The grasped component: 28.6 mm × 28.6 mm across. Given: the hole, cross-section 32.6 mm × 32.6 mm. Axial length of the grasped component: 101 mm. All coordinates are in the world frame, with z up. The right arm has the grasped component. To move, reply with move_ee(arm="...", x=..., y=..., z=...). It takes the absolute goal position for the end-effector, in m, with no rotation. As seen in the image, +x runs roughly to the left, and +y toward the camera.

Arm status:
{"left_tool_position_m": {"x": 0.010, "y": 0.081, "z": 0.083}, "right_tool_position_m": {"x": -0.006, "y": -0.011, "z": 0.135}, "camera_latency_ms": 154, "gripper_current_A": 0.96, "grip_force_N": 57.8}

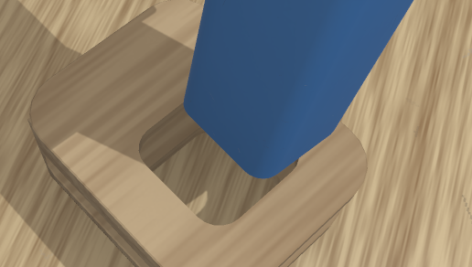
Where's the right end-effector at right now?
{"x": -0.006, "y": -0.011, "z": 0.135}
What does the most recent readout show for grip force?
57.8 N
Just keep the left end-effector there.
move_ee(arm="left", x=0.010, y=0.081, z=0.083)
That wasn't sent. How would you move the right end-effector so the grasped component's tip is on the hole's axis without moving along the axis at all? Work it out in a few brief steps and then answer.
Now at {"x": -0.006, "y": -0.011, "z": 0.135}
Move by {"x": 0.008, "y": 0.005, "z": 0.000}
x: -0.006 + 0.008 = 0.002
y: -0.011 + 0.005 = -0.006
z: 0.135 + 0.000 = 0.135
Answer: move_ee(arm="right", x=0.002, y=-0.006, z=0.135)
